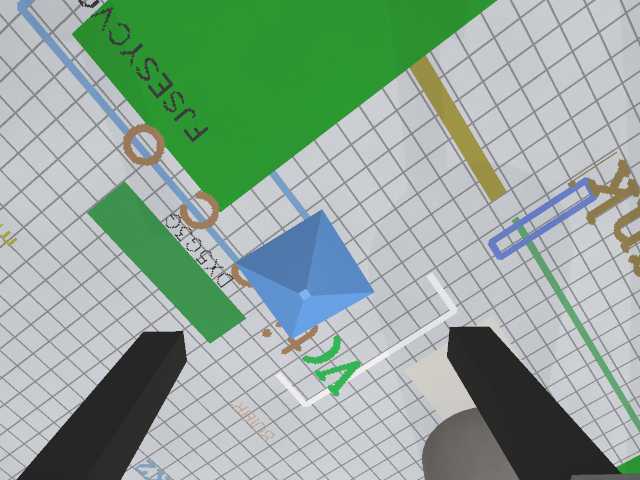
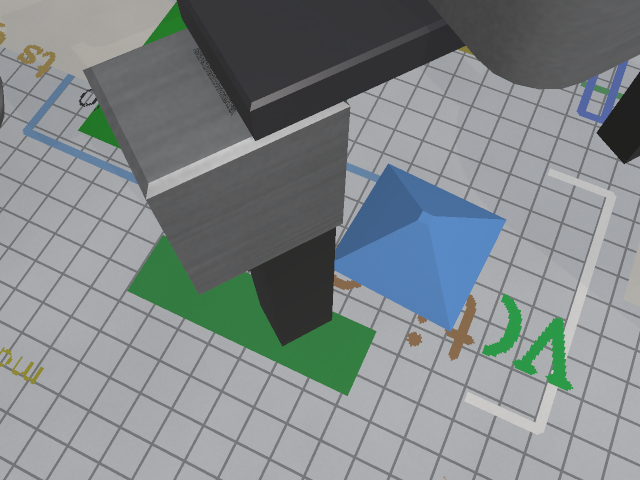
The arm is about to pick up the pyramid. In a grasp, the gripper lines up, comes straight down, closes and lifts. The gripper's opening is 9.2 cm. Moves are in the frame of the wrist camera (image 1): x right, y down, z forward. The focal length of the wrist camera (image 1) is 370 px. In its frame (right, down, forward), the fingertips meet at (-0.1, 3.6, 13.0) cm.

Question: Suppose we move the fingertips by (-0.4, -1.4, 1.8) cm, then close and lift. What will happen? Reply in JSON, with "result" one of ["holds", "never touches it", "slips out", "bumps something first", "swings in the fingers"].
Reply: {"result": "slips out"}

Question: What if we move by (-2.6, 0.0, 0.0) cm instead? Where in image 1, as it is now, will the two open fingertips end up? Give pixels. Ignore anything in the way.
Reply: (111, 345) and (373, 340)

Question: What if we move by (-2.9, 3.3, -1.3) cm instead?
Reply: (79, 461) and (370, 455)

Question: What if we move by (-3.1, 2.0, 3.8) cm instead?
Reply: (148, 366) and (351, 362)
